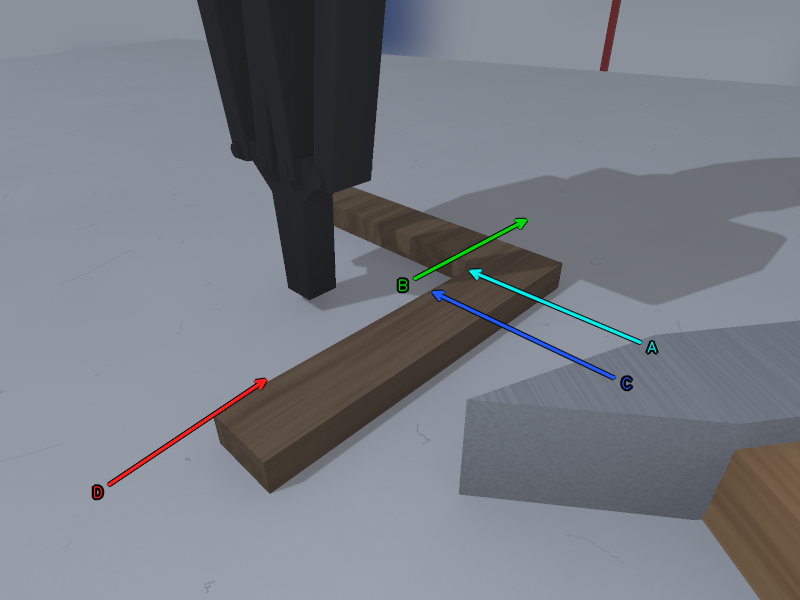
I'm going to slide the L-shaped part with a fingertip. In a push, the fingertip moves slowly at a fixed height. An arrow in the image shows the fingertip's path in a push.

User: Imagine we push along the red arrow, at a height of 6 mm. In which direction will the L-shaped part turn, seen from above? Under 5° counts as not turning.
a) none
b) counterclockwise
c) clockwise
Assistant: a
